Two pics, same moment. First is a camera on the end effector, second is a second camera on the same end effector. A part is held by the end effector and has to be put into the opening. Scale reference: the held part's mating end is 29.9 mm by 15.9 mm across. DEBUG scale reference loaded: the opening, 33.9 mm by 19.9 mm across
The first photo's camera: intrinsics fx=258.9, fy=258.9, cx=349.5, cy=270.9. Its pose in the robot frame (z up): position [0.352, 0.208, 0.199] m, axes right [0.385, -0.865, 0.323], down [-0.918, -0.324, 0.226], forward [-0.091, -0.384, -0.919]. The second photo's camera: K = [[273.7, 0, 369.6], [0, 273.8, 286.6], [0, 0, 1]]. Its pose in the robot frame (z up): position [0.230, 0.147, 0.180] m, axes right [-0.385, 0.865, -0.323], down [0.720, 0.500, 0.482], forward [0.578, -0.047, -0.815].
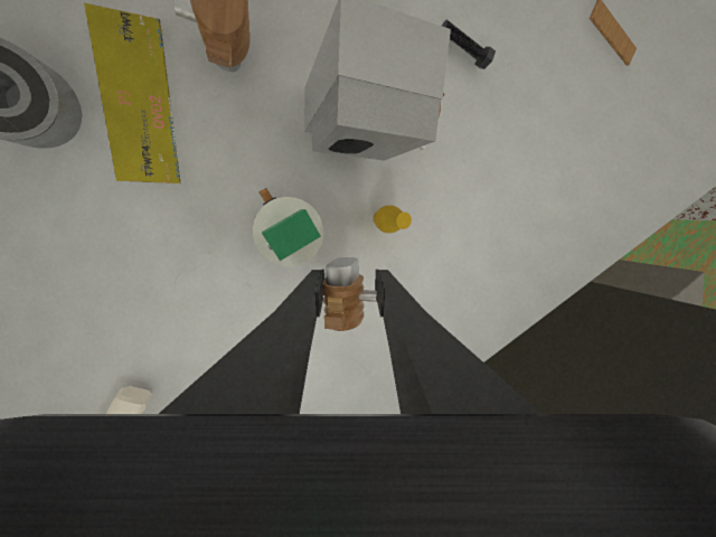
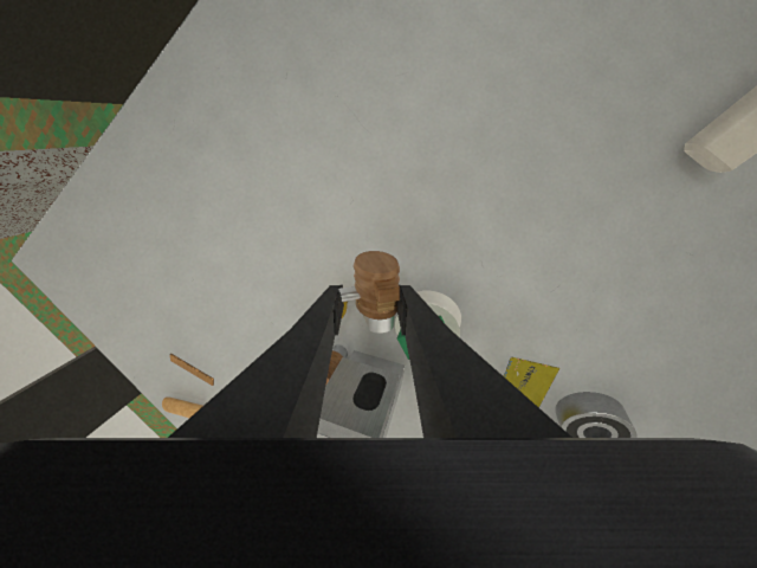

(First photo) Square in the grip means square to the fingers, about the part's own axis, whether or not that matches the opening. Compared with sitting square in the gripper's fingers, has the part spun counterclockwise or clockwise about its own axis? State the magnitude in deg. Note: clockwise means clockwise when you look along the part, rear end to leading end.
15° counterclockwise
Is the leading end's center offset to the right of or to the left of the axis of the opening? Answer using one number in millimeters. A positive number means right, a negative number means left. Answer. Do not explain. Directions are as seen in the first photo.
-1
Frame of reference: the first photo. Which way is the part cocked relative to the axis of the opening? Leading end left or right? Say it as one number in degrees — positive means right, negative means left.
-5
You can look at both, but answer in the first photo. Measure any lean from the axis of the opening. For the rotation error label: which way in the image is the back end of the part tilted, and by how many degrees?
Right, 5°
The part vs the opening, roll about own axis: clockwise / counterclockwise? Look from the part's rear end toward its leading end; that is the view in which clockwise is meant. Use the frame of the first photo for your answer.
counterclockwise
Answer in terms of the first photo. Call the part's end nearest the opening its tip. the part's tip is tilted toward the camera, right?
yes
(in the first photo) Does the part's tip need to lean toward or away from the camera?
It needs to lean away from the camera.
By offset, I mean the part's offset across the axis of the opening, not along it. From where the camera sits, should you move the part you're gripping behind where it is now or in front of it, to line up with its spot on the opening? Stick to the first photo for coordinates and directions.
In front
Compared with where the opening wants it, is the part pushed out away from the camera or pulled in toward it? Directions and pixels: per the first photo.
Pushed out
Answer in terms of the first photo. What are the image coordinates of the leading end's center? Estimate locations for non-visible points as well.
(342, 261)
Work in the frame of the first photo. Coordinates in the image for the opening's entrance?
(349, 147)
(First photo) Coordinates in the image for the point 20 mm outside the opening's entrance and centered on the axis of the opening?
(347, 184)
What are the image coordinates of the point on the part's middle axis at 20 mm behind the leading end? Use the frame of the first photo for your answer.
(343, 292)
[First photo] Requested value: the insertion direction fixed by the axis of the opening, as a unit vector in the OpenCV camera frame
[0.05, -0.97, -0.22]
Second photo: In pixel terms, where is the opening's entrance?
(370, 390)
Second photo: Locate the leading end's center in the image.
(377, 318)
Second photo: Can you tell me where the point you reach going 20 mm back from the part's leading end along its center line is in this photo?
(376, 291)
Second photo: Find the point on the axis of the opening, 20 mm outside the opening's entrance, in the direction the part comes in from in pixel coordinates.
(371, 371)
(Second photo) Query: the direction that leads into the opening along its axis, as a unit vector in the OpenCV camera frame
[-0.05, 0.85, 0.52]
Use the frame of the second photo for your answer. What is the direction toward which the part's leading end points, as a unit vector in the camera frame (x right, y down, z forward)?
[0.03, 0.87, 0.50]
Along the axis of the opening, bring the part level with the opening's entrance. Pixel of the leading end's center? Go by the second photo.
(371, 387)
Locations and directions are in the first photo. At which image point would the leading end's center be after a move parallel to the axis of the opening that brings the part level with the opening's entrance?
(348, 148)
